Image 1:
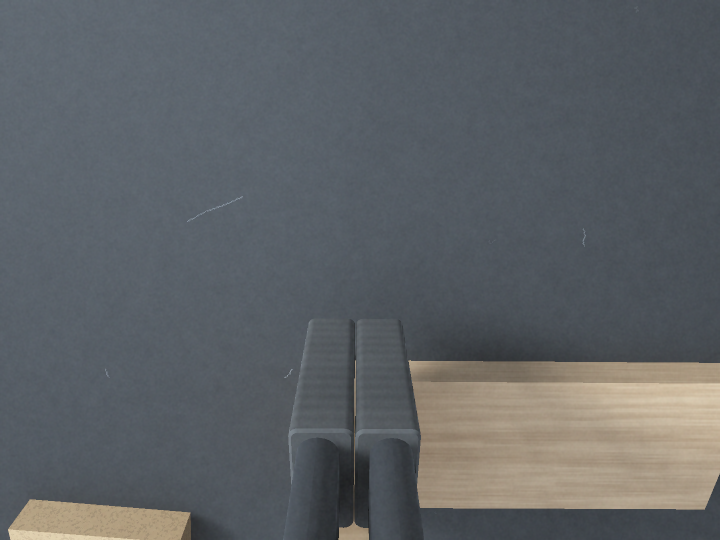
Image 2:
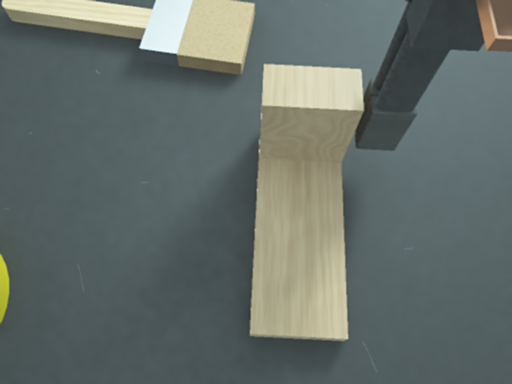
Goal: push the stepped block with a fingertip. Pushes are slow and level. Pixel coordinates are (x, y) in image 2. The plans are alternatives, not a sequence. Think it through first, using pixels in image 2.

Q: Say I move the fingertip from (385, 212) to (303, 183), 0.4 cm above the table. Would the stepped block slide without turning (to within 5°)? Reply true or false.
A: Center of mass: (302, 169)
The line of the push goes through the center of mass.
That leaves almost no lever to turn it.
Answer: true

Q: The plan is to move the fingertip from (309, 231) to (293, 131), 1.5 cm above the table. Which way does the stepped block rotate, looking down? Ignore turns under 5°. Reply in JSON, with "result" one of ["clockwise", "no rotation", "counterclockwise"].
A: Center of mass: (302, 169)
The line of the push goes through the center of mass.
That leaves almost no lever to turn it.
Answer: {"result": "no rotation"}

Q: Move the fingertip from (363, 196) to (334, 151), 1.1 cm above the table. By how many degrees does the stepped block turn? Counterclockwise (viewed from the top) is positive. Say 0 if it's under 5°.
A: Center of mass: (302, 169)
Looking along the push, its line passes 2.8 cm right of the center of mass.
Pushing on the right turns it counterclockwise.
Answer: 19

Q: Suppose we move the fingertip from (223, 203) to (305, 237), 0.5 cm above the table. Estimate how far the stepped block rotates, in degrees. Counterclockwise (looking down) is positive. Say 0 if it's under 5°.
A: Center of mass: (302, 169)
Looking along the push, its line passes 3.2 cm right of the center of mass.
Pushing on the right turns it counterclockwise.
Answer: 39

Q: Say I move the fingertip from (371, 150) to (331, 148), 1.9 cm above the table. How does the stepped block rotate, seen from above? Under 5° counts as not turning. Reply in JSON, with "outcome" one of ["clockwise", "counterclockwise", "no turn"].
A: Center of mass: (302, 169)
Looking along the push, its line passes 1.7 cm right of the center of mass.
Pushing on the right turns it counterclockwise.
Answer: {"outcome": "counterclockwise"}
